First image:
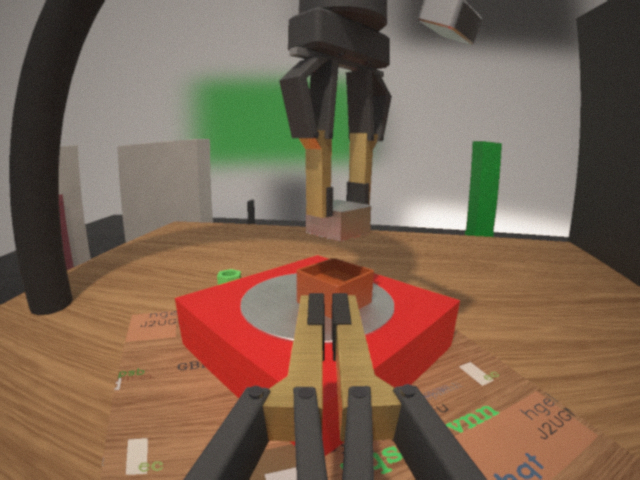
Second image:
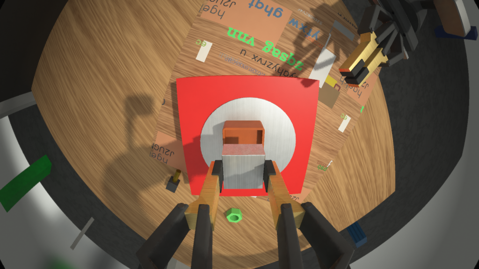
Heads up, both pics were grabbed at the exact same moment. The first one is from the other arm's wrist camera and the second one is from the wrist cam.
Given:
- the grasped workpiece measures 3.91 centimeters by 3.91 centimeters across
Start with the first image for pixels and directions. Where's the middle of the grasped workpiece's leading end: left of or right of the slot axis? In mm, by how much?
right, 1.8 mm

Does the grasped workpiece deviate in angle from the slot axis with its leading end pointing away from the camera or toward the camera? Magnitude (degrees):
0°
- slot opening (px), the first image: (335, 270)
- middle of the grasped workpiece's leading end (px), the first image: (338, 232)
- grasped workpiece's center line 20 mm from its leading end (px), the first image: (338, 210)
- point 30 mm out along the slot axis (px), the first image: (336, 237)
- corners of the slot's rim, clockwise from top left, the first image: (298, 270), (333, 258), (371, 270), (337, 284)
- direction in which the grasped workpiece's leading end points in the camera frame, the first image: [-0.01, 0.96, 0.28]
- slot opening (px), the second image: (243, 147)
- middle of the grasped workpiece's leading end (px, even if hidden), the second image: (242, 160)
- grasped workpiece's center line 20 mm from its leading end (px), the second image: (243, 170)
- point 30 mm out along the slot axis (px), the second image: (244, 159)
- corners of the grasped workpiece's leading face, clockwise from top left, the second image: (224, 144), (261, 144), (259, 174), (225, 174)
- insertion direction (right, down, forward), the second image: [-0.01, -0.36, 0.93]
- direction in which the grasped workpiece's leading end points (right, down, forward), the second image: [-0.01, -0.36, 0.93]
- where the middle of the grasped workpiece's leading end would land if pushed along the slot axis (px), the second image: (242, 146)
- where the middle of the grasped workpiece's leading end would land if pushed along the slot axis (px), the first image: (337, 270)
